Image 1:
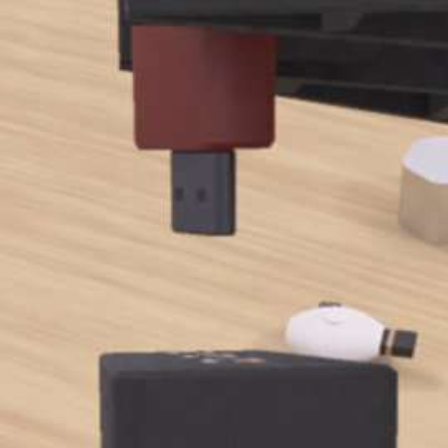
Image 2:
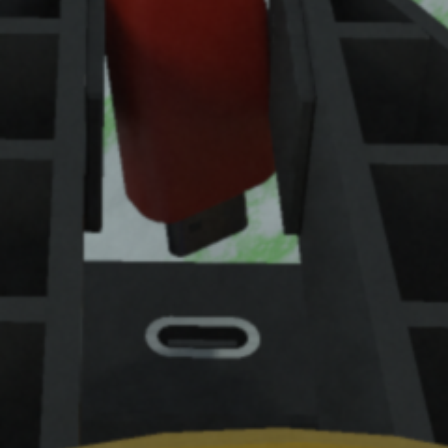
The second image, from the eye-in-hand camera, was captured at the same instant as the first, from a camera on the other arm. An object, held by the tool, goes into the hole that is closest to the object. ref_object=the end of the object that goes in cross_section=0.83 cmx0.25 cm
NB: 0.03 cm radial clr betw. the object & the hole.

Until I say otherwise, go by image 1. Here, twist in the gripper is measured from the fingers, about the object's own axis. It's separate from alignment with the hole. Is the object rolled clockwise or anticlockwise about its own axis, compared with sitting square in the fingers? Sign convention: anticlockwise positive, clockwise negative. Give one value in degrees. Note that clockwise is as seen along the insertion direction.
27

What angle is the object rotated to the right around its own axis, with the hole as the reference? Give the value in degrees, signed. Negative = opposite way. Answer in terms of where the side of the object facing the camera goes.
27

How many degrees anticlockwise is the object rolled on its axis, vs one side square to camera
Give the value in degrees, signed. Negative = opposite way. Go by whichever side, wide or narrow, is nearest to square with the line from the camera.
32

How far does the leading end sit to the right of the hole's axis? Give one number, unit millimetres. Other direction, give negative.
-2.4

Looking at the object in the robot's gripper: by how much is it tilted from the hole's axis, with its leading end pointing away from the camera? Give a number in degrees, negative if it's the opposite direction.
8
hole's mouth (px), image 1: (232, 361)
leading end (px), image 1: (203, 234)
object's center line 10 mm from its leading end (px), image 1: (202, 112)
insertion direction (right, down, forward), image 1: [0.02, 0.99, 0.15]
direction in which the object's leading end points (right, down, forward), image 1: [0.02, 0.96, 0.28]
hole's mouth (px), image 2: (202, 337)
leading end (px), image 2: (208, 237)
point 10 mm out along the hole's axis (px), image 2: (208, 262)
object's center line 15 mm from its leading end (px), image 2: (194, 113)
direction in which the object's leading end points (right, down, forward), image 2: [0.12, 0.82, 0.56]
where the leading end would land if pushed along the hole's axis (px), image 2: (203, 319)
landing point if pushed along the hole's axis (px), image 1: (204, 361)
